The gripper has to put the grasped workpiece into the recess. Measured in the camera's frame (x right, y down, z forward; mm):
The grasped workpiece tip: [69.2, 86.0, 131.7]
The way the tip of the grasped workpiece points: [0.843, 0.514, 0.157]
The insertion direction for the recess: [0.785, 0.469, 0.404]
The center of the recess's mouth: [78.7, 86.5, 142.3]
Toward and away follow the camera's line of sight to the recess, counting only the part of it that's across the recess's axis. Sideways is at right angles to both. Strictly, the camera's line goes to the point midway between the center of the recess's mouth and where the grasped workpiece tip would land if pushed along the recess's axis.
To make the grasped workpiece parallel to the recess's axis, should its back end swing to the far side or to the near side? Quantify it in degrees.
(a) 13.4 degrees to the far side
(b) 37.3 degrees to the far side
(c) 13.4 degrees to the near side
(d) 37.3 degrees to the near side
c
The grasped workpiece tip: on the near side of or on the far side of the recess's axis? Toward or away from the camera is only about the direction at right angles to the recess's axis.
Near side
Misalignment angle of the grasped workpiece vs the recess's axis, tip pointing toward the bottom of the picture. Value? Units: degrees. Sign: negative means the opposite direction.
6.4
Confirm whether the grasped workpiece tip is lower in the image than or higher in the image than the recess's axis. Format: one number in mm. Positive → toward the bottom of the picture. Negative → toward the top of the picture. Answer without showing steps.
7
